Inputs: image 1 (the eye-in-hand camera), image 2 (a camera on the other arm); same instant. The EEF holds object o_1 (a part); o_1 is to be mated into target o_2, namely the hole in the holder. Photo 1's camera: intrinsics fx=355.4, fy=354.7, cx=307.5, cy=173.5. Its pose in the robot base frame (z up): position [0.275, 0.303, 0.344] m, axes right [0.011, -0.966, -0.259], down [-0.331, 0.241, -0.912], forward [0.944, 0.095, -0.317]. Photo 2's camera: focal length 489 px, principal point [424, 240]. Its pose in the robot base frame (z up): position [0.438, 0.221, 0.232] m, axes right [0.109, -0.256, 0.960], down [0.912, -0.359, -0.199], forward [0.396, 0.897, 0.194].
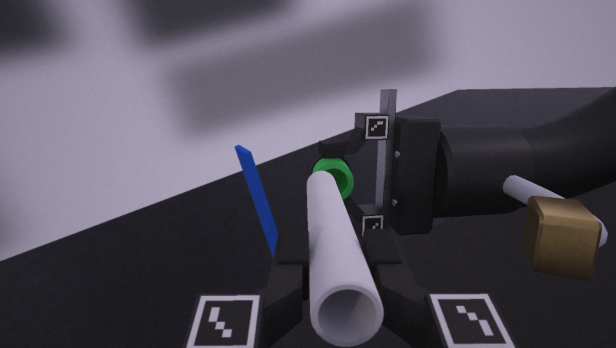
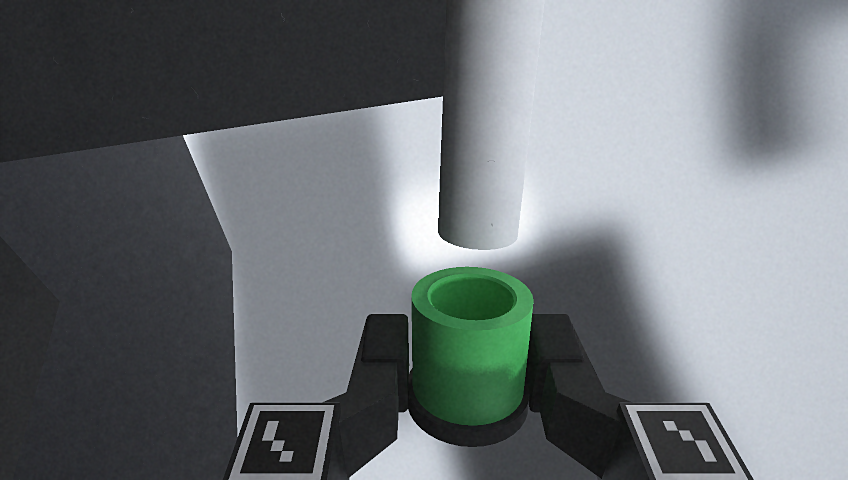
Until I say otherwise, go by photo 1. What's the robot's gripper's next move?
Move the part 8.6 mm right and 1.6 mm down in the image. Then guide it straight in.
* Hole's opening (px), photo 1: [333, 182]
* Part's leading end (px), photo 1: [321, 184]
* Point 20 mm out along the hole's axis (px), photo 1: [336, 191]
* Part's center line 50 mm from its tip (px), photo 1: [326, 208]
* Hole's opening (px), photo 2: [471, 294]
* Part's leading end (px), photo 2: [477, 232]
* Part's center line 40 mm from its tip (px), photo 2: [491, 41]
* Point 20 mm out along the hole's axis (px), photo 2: [475, 209]
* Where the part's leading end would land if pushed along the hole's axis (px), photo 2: [475, 275]
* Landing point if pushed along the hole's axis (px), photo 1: [320, 180]
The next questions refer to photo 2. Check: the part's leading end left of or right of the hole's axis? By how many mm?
Right, 0.6 mm
